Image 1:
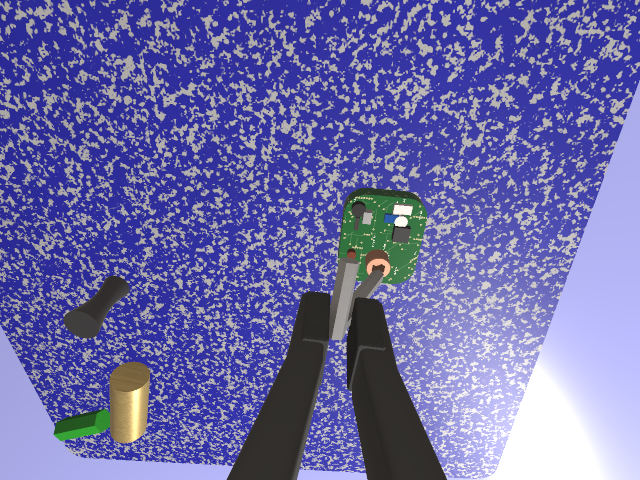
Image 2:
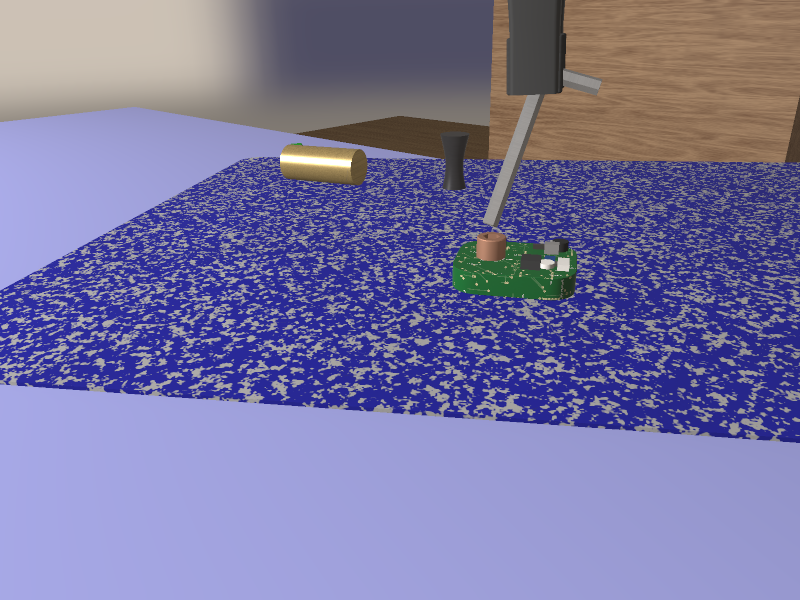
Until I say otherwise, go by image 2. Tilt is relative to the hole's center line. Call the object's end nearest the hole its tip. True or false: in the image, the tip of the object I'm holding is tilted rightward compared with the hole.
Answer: False
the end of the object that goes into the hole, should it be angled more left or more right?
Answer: right
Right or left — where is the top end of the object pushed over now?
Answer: It is pushed over to the right.
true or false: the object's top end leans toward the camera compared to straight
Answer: false
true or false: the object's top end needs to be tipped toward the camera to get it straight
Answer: true
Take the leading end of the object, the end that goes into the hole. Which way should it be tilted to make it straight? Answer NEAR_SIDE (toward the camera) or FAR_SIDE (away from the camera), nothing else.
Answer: FAR_SIDE
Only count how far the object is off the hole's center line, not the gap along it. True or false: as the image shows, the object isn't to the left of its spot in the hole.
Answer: False
